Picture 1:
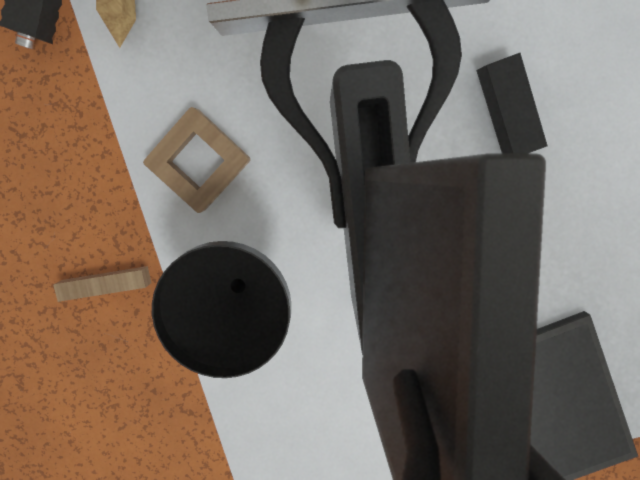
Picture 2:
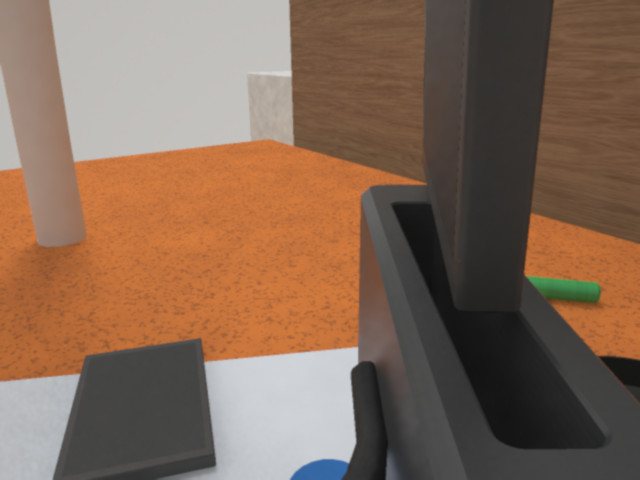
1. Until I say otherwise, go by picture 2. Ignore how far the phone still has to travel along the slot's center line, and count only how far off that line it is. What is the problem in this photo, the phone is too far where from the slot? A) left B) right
A

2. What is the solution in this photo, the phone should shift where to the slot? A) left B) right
B

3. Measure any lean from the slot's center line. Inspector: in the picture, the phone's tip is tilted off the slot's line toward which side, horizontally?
Right

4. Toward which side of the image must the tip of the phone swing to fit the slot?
Left

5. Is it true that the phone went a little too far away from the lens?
Yes

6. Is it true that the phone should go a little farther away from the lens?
No

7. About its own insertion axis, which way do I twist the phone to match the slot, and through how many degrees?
Counterclockwise, through 7 degrees.

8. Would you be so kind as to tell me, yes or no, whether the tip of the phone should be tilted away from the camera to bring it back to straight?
No
